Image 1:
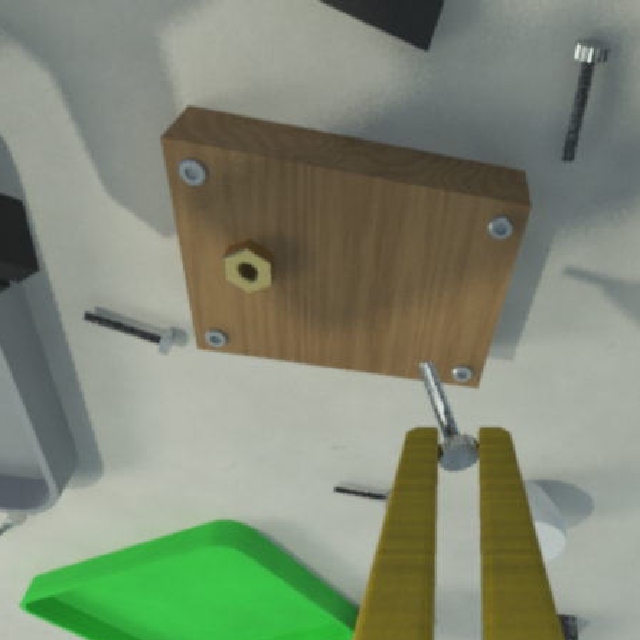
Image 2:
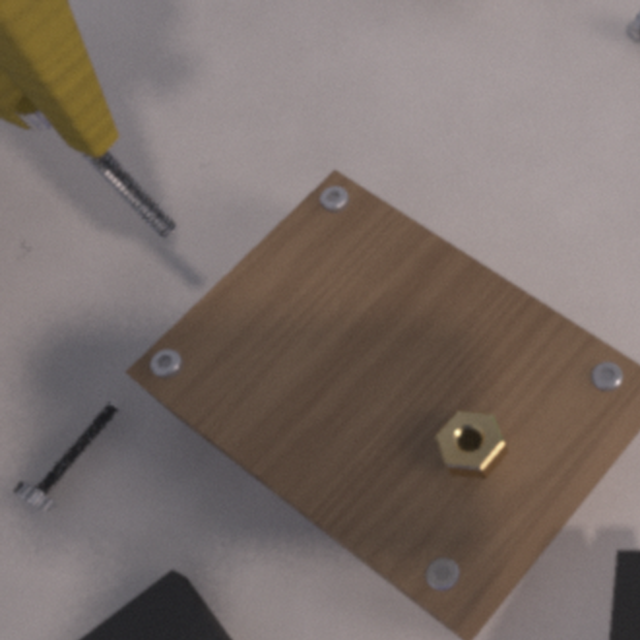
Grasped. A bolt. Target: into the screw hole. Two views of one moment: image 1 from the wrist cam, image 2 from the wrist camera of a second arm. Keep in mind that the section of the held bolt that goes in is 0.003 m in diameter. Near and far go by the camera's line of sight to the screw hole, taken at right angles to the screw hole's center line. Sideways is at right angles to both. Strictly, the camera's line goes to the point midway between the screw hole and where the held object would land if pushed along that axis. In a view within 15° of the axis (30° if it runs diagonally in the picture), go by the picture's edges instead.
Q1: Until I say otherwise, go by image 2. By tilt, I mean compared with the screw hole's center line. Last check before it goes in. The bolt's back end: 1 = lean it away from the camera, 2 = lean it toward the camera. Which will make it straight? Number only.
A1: 2

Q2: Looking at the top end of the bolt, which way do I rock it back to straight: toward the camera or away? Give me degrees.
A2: Toward the camera, 15°

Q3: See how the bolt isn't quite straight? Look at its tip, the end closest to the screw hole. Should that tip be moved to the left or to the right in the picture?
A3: Left

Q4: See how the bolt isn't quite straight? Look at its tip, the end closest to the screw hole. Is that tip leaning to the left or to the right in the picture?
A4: Right

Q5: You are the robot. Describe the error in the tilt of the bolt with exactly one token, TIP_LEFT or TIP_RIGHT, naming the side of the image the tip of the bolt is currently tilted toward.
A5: TIP_RIGHT

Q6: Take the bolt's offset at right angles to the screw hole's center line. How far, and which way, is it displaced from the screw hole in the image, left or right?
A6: 20 mm left

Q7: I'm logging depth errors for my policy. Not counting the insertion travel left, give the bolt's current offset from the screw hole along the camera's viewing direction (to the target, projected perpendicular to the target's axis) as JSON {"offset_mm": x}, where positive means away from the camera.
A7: {"offset_mm": 36}
